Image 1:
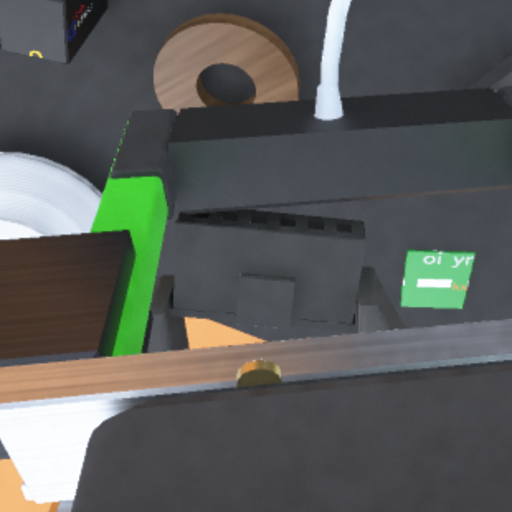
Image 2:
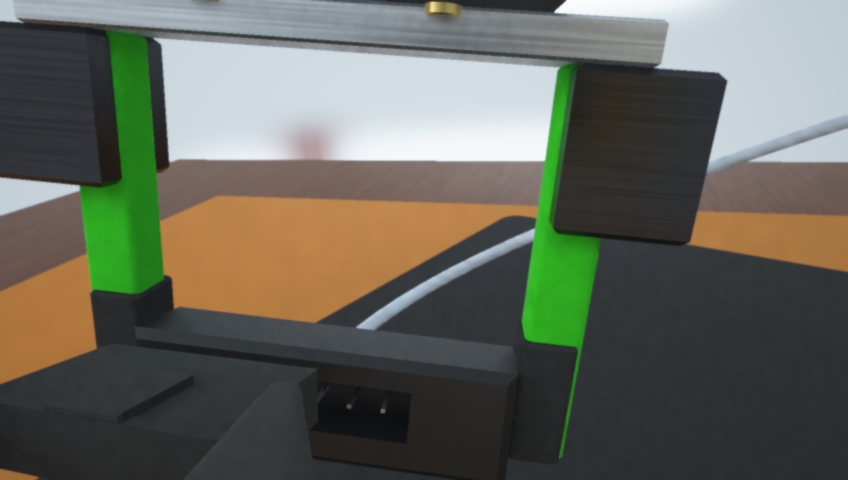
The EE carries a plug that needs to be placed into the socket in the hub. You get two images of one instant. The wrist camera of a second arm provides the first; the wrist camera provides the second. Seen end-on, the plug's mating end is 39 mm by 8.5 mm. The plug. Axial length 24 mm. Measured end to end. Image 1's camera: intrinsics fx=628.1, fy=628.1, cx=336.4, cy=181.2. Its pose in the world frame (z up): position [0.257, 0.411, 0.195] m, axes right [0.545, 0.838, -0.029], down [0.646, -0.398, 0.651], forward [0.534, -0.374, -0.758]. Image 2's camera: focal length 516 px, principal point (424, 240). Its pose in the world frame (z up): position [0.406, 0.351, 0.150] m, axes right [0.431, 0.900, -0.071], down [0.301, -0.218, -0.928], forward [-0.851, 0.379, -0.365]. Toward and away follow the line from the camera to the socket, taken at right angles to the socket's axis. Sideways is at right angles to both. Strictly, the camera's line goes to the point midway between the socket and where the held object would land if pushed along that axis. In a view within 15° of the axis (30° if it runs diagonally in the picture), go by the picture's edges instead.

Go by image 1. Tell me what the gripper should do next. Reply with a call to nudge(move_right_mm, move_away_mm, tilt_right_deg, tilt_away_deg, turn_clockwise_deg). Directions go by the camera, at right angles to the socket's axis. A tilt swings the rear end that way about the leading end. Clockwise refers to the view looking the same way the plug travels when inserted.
nudge(12.9, 4.8, 9, -1, 4)
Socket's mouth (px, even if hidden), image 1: (332, 185)
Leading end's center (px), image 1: (273, 221)
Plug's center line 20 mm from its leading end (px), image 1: (265, 298)
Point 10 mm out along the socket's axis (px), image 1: (334, 226)
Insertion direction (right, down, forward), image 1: [-0.04, -0.90, -0.43]
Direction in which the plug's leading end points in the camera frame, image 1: [0.13, -0.89, -0.43]
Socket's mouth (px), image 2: (296, 403)
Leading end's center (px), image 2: (210, 379)
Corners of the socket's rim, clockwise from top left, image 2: (188, 364), (411, 393), (406, 443), (186, 413)
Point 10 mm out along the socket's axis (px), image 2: (273, 431)
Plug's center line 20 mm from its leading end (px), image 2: (107, 438)
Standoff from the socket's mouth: 5.0 mm
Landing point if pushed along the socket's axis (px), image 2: (225, 368)
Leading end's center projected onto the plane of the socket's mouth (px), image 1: (271, 199)
